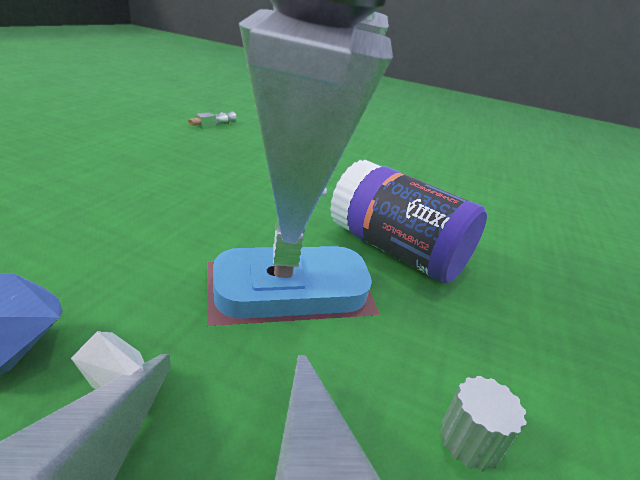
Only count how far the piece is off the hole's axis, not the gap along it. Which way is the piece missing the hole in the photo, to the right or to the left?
It's missing it to the right.

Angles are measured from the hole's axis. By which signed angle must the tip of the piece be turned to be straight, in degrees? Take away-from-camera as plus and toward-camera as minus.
+7.2°

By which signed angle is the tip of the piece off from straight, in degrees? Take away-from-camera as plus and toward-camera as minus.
-7.2°

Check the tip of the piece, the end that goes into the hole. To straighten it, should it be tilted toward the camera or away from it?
Away from it

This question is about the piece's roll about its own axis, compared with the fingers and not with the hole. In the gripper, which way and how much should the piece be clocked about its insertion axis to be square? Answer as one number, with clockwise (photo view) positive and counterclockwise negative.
10.9°

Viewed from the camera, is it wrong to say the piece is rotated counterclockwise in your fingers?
No

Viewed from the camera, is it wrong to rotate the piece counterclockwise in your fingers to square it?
Yes

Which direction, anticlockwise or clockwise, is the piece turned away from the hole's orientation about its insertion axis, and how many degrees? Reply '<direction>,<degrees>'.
clockwise,7.2

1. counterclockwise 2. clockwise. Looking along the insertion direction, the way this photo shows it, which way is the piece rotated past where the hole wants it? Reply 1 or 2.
2

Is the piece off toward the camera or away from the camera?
toward the camera

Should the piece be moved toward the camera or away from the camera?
away from the camera
